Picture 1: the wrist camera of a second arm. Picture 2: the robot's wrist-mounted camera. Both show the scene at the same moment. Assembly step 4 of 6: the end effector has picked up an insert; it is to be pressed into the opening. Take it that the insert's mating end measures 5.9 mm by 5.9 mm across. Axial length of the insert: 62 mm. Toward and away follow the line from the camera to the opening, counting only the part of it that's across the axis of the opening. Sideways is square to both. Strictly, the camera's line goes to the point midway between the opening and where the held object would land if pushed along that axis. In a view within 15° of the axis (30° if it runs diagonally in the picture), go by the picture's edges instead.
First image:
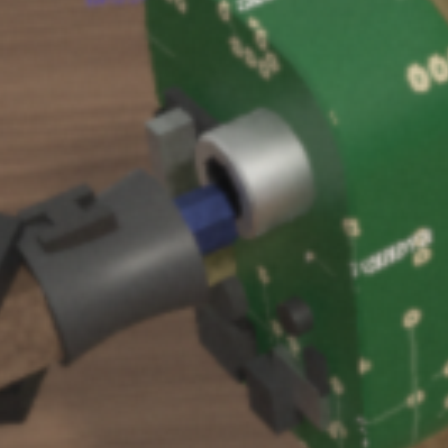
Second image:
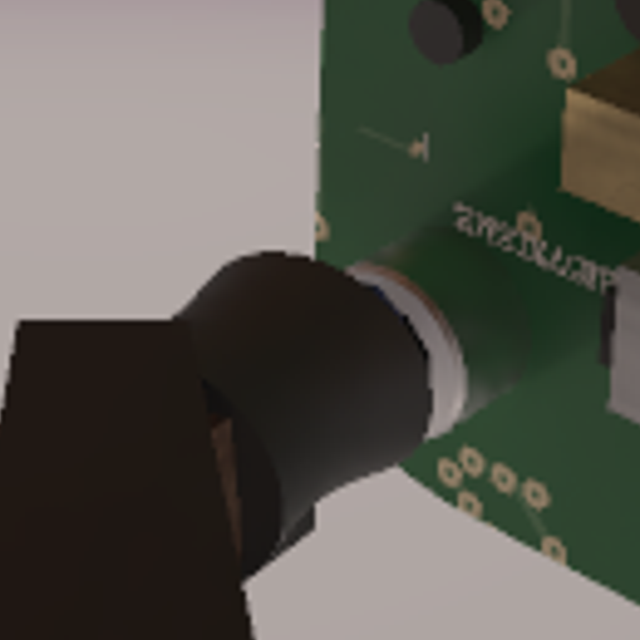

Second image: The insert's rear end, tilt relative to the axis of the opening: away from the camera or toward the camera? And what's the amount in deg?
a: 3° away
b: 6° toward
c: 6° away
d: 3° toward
b
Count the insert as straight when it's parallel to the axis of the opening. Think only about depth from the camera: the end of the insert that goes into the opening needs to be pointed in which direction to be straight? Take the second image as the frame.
Toward the camera
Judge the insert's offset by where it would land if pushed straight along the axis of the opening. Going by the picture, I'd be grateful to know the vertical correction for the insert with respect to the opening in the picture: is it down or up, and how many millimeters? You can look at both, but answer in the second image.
Down, 2.1 mm
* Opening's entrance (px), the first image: (223, 188)
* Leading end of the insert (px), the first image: (224, 212)
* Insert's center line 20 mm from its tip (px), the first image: (37, 294)
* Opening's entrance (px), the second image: (387, 354)
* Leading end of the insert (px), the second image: (366, 325)
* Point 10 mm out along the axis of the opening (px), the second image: (279, 421)
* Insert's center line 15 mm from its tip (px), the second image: (217, 425)
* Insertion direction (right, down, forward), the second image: [0.70, -0.23, 0.67]
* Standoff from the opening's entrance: 0.8 mm
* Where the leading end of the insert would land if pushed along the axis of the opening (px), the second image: (374, 320)
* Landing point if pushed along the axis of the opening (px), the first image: (231, 209)
